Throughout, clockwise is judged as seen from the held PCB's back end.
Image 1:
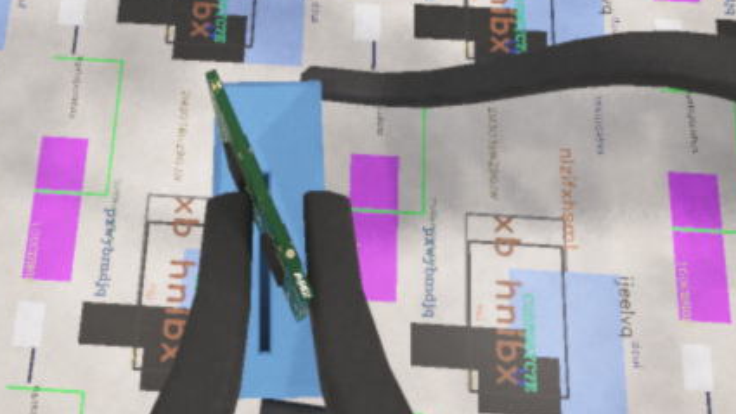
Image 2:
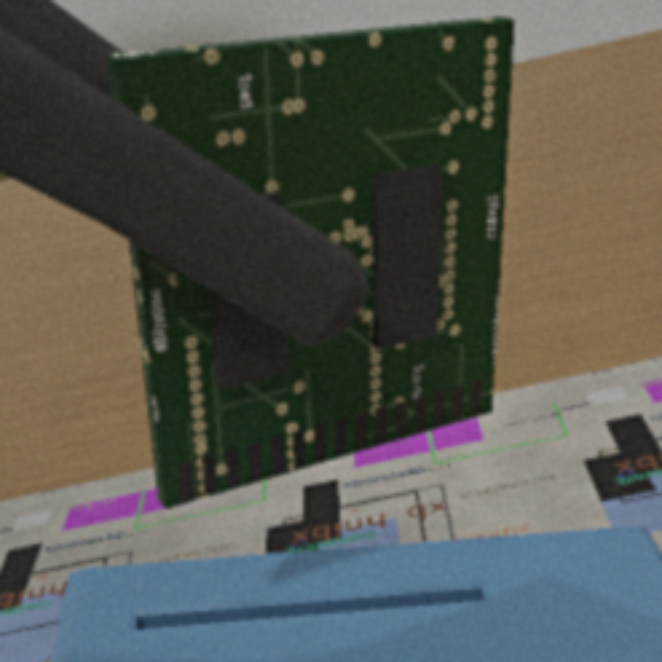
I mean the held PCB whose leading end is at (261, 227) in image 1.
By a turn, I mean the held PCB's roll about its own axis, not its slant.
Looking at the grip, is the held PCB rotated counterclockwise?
Yes

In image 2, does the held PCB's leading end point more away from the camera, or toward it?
Away

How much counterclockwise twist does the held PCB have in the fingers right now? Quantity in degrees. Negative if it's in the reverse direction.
23.2
